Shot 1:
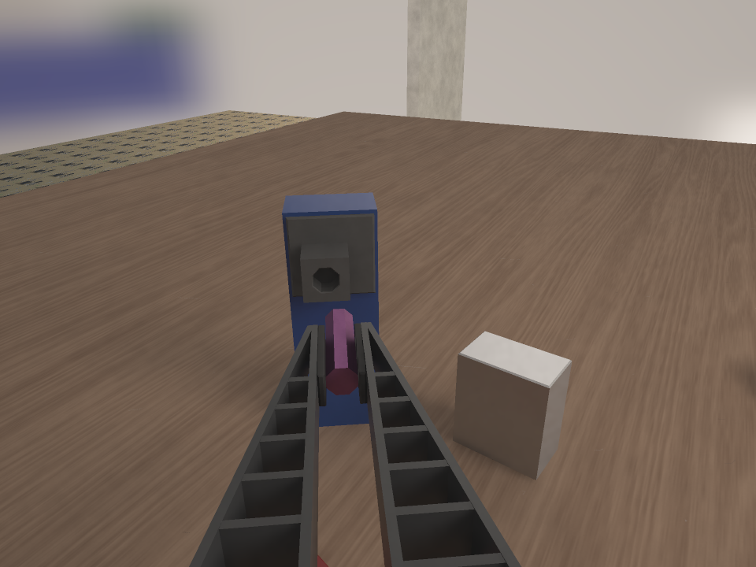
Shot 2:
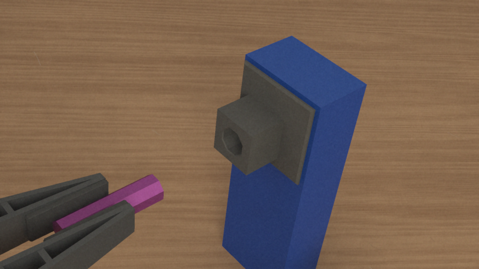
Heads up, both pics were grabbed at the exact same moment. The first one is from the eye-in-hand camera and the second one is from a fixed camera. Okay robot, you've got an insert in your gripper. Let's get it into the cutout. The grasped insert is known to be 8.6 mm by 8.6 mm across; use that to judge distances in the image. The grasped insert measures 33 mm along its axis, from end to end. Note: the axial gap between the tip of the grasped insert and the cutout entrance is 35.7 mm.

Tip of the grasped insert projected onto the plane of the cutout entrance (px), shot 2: (240, 144)
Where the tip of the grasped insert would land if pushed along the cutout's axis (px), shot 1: (336, 274)
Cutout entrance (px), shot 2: (231, 142)
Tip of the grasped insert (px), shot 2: (155, 187)
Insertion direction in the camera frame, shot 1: [-0.09, -0.43, 0.90]
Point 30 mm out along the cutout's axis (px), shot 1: (326, 319)
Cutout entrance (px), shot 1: (325, 280)
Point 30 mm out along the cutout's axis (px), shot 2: (161, 177)

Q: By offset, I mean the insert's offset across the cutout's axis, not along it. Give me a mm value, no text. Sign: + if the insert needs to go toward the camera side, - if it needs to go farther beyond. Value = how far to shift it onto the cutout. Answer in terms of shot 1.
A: -2
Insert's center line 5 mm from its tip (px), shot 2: (142, 193)
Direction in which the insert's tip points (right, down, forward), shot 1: [-0.09, -0.43, 0.90]
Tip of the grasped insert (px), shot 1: (339, 320)

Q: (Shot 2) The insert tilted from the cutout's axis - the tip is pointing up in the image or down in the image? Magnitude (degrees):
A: 0.0°

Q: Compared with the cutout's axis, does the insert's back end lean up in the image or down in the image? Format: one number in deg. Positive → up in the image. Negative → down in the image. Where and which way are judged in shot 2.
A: 0.0
